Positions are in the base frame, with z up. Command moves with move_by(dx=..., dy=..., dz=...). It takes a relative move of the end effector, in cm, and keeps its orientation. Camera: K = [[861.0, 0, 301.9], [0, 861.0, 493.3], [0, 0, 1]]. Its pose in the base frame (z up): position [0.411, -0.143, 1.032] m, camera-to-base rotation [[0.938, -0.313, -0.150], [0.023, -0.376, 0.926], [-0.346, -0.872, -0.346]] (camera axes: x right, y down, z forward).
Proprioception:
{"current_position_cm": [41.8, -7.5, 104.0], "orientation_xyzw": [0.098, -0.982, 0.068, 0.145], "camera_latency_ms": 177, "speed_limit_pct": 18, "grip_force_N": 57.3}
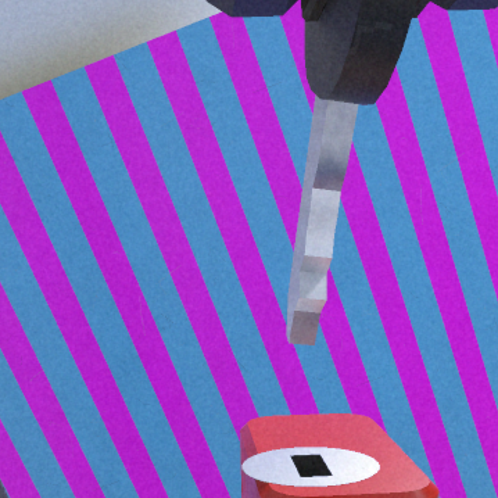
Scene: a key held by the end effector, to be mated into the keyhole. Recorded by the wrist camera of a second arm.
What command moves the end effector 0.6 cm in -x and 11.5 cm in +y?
move_by(dx=-0.6, dy=11.5, dz=0.0)
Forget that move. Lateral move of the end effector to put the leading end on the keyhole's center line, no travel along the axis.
move_by(dx=0.1, dy=0.0, dz=0.0)
